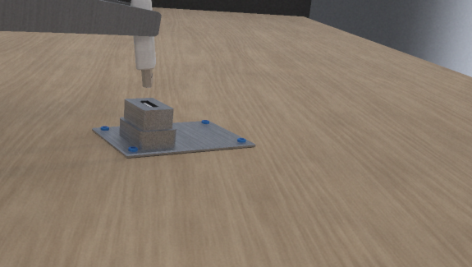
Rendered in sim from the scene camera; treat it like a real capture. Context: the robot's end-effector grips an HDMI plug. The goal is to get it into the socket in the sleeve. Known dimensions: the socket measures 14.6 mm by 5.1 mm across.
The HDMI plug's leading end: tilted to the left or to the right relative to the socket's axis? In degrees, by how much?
Right, 7.4 deg
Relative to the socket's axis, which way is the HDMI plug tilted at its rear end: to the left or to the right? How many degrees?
Left, 7.4 deg
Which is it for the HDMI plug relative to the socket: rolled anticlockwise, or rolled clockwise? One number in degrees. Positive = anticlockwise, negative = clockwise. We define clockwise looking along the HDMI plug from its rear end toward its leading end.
-27.9
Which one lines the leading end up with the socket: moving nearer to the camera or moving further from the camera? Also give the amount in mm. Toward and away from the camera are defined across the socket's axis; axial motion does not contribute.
Hard to tell from this view: somewhere between 6.0 mm nearer and 4.0 mm further. A closer look or another angle would help.
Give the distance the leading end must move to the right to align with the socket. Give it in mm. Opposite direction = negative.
+0.8
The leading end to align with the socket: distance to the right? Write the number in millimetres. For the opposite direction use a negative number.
+0.8
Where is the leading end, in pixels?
(147,85)
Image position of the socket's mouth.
(148,103)
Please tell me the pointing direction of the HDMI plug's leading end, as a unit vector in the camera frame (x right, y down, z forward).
[0.07, 0.93, 0.36]
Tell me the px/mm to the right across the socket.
2.0
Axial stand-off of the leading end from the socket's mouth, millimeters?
9.0 mm
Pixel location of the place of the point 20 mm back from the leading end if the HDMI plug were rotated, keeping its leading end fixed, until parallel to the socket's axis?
(149,43)
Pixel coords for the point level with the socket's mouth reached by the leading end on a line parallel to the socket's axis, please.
(147,102)
